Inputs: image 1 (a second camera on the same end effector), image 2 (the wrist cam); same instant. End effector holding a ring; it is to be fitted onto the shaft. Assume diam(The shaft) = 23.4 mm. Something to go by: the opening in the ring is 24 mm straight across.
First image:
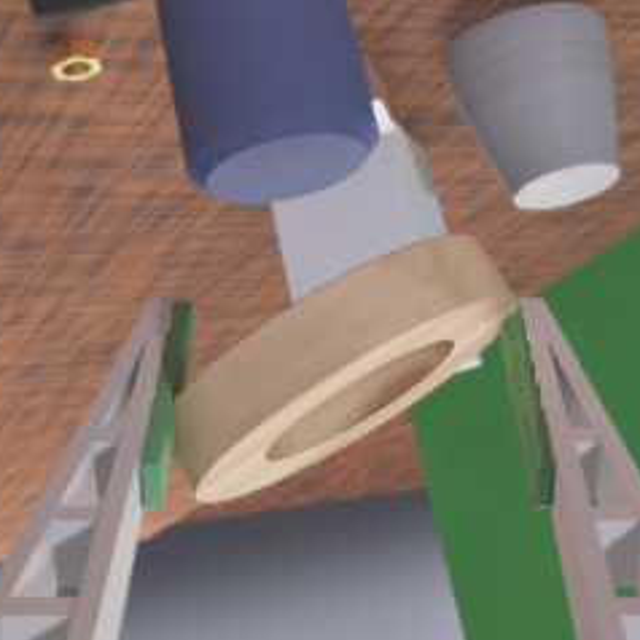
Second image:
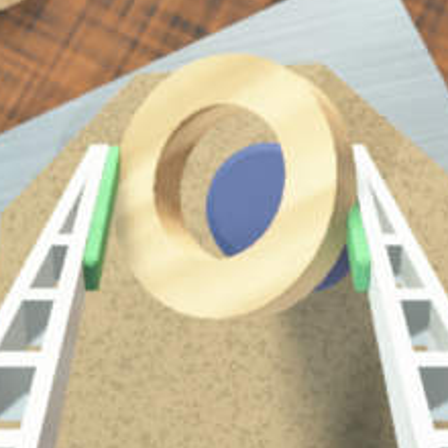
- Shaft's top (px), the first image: (287, 170)
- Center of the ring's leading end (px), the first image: (324, 337)
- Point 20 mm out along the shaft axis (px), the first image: (323, 332)
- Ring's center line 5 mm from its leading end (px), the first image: (347, 376)
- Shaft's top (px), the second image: (265, 204)
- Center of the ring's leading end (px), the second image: (242, 187)
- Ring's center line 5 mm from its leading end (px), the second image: (226, 182)
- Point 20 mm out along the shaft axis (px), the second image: (243, 186)
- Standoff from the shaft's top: 20.6 mm
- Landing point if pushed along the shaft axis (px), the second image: (265, 205)
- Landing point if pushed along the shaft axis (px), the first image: (287, 169)
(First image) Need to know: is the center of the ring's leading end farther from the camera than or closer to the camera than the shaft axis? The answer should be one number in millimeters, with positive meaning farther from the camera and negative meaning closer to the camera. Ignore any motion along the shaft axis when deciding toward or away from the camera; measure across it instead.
-0.2
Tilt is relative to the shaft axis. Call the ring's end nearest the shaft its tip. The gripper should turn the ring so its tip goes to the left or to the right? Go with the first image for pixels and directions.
So the tip goes to the right.
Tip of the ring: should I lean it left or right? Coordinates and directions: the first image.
Right.
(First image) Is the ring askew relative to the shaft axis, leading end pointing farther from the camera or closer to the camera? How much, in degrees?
Closer, 1.3°
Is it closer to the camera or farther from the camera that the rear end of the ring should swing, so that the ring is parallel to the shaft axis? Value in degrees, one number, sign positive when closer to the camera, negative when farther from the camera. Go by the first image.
+1.3
